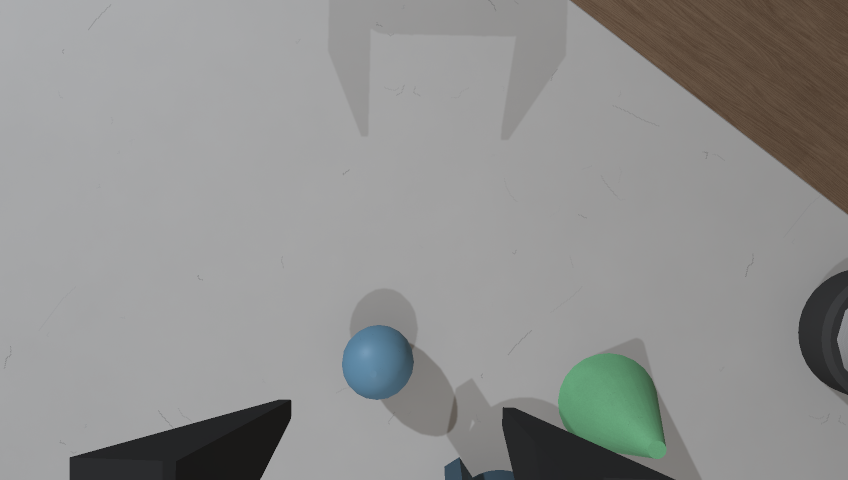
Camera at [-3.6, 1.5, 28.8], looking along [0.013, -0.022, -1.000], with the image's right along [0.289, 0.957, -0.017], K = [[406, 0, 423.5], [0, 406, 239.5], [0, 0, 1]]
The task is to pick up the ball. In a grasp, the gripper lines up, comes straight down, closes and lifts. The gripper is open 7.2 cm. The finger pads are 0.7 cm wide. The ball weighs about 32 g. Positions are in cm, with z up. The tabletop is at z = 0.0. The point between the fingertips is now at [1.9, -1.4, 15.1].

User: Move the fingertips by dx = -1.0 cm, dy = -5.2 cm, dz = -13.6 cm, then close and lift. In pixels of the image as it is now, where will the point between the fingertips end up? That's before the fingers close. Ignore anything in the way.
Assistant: [335, 331]

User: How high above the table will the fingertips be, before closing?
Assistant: 1.5 cm

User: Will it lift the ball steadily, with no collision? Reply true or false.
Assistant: false

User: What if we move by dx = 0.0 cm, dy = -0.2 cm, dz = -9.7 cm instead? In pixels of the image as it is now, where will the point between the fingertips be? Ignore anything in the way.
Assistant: [407, 339]

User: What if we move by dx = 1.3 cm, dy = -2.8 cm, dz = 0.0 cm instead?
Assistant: [329, 471]

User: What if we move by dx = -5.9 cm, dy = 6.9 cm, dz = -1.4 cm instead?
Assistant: [532, 191]
